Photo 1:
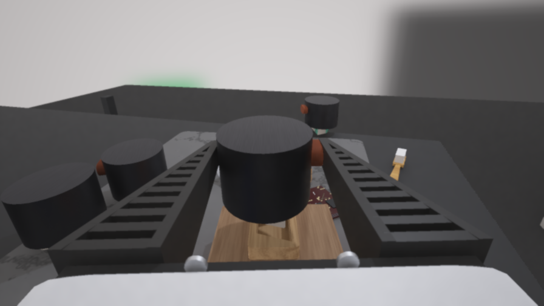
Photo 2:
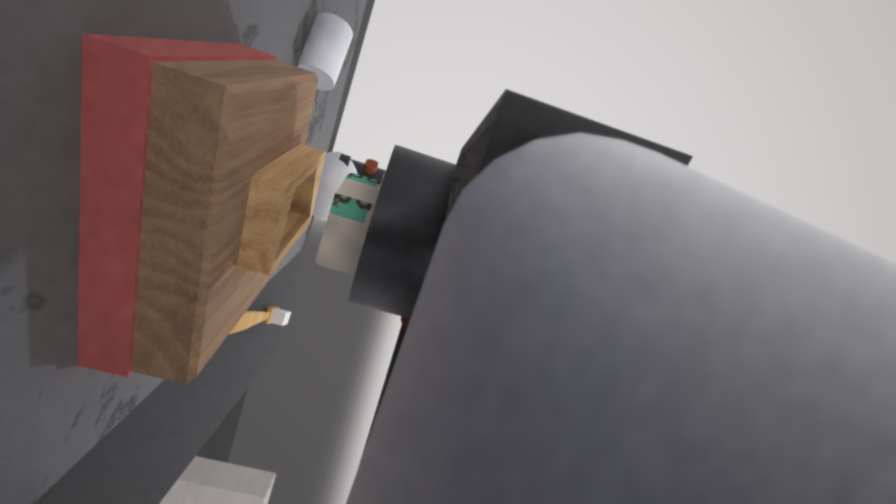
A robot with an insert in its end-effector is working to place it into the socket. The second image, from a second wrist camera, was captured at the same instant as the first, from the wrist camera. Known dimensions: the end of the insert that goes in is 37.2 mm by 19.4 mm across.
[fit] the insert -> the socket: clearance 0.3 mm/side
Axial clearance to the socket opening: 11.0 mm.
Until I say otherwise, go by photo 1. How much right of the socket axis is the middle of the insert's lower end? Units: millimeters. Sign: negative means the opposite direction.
-3.9
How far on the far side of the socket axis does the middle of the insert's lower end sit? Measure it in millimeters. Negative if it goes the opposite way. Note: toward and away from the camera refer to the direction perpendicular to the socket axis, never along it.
-3.7
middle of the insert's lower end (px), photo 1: (266, 208)
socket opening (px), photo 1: (273, 219)
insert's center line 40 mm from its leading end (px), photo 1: (264, 144)
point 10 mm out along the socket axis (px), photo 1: (273, 206)
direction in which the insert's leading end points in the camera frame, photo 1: [0.01, 0.92, 0.40]
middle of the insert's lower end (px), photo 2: (335, 210)
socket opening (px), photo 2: (300, 207)
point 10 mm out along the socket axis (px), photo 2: (332, 216)
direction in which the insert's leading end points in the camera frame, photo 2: [-0.95, -0.28, -0.16]
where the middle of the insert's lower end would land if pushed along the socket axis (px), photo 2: (299, 199)
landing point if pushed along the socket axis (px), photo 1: (267, 223)
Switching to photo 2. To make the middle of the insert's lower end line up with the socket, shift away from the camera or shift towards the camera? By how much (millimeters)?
away, 4.9 mm
